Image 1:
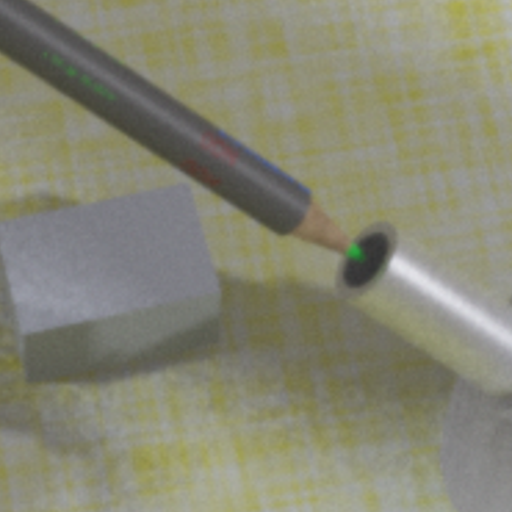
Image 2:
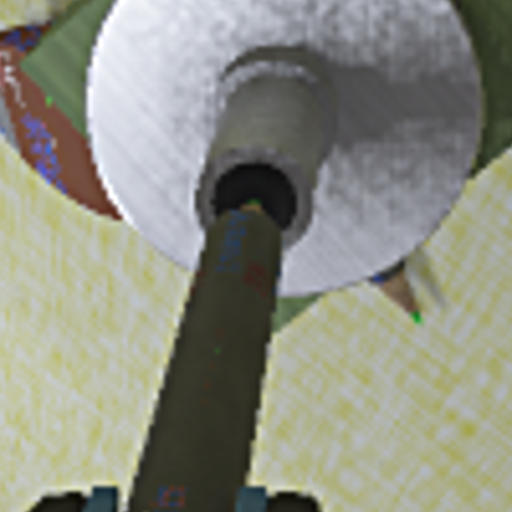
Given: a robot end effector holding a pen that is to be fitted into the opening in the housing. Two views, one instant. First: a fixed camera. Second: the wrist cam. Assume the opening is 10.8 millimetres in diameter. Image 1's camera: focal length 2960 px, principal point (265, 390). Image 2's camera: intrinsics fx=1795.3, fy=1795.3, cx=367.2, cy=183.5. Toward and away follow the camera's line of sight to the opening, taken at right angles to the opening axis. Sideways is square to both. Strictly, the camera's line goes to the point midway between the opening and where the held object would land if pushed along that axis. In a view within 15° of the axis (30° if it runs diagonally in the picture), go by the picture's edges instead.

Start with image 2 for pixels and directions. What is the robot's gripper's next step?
It's lined up and straight, so push it straight in.
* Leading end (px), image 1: (363, 258)
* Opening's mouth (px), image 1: (365, 260)
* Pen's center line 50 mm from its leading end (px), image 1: (139, 109)
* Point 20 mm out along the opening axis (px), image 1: (279, 202)
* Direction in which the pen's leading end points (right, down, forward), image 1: [0.73, 0.45, 0.51]
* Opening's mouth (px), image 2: (254, 202)
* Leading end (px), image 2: (253, 204)
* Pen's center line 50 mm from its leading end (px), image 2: (219, 359)
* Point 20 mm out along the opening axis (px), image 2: (242, 255)
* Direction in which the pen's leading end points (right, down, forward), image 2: [0.01, -0.29, 0.96]
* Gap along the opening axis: 0.6 mm
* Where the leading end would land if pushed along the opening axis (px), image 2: (254, 202)
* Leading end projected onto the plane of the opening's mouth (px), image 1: (365, 260)
